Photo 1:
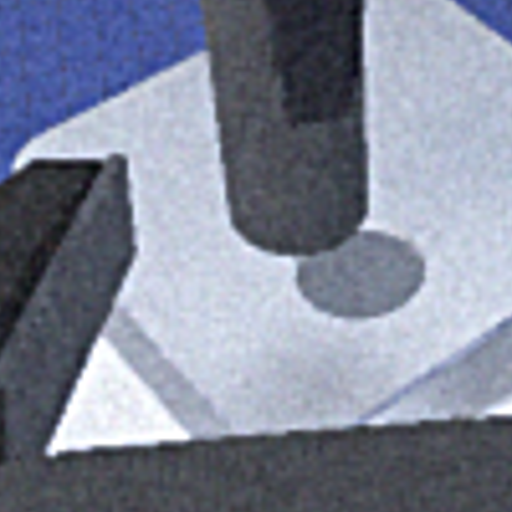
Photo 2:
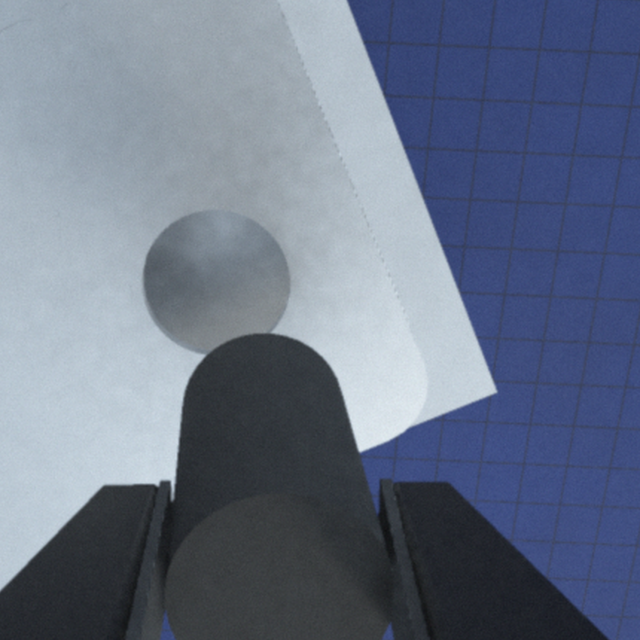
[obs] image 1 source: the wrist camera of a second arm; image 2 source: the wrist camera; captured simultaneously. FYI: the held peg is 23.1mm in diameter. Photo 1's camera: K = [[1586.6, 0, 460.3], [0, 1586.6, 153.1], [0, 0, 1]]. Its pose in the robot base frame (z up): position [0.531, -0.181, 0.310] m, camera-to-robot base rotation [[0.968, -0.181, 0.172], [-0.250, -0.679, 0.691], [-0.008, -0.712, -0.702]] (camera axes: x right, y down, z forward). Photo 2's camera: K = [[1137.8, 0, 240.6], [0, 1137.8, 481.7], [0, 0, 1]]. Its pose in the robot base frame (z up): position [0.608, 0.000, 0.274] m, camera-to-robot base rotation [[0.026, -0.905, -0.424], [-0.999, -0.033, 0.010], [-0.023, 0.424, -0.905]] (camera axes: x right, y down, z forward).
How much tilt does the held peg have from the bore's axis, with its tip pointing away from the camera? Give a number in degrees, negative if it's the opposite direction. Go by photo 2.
1

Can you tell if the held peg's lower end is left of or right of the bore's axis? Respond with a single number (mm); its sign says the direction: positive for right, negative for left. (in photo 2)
9

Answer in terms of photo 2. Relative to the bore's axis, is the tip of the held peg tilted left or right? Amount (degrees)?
Left, 2 deg

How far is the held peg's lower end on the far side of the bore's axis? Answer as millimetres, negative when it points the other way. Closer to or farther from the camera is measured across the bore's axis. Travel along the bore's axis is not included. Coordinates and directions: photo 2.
10

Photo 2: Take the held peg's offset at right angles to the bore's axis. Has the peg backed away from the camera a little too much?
Yes
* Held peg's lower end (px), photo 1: (298, 203)
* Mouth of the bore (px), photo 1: (360, 268)
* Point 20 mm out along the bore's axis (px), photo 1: (354, 191)
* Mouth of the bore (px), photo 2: (215, 284)
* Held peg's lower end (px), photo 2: (263, 411)
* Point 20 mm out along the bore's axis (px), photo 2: (210, 321)
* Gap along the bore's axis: 28 mm
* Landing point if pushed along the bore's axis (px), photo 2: (263, 348)
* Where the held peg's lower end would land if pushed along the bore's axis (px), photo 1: (311, 313)
